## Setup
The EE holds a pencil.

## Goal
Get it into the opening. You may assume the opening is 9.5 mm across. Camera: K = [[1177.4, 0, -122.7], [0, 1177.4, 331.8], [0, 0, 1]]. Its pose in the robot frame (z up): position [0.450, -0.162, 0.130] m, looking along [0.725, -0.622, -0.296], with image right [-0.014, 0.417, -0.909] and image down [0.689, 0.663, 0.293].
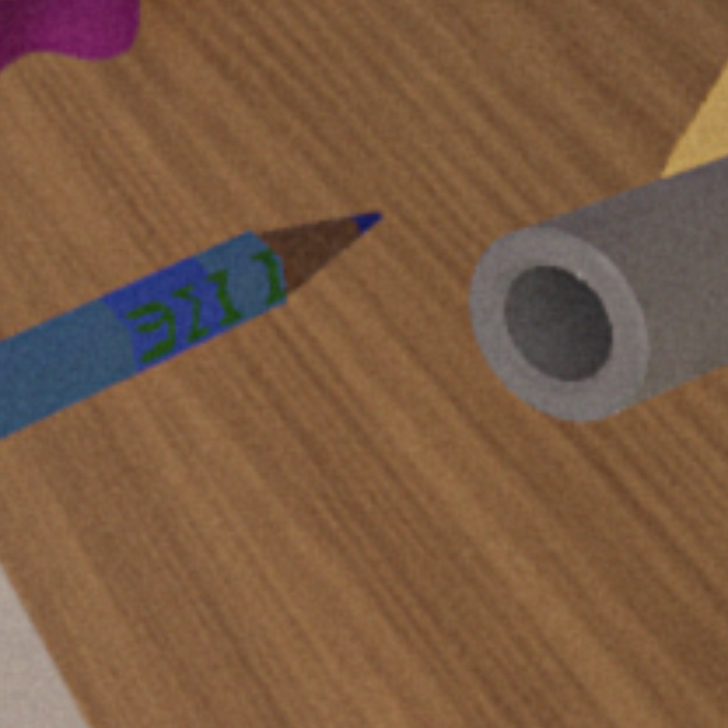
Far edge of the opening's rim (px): (503, 339)
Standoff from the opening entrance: 2.1 mm

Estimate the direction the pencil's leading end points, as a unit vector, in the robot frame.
[-0.04, -0.08, -1.00]
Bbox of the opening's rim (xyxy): [497, 268, 604, 384]

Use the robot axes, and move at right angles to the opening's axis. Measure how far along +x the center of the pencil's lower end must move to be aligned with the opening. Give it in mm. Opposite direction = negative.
-0.9
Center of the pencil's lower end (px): (379, 215)

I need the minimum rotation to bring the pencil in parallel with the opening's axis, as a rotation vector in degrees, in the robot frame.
[5, -2, 0]
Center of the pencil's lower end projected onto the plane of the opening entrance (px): (398, 208)

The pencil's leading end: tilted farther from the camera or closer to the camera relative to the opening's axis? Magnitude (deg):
1° farther

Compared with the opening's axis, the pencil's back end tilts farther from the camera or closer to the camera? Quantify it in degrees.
1° closer
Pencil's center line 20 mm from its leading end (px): (196, 299)

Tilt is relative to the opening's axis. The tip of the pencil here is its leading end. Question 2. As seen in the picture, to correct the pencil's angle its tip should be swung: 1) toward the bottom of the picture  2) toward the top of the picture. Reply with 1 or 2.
1

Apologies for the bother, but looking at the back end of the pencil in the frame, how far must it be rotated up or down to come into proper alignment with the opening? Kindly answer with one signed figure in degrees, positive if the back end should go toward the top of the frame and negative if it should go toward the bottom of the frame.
+5°

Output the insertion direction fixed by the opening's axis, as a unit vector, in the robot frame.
[0.00, 0.00, -1.00]
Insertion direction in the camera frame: [0.91, -0.29, 0.30]

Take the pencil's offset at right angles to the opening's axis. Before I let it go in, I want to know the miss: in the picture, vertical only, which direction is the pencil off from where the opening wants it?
Up

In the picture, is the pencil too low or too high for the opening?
It's too high in the picture.
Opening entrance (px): (548, 326)
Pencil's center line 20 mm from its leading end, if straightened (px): (186, 280)

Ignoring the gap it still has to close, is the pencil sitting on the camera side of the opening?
No

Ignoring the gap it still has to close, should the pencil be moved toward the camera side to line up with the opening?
Yes
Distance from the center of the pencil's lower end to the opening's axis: 16.4 mm
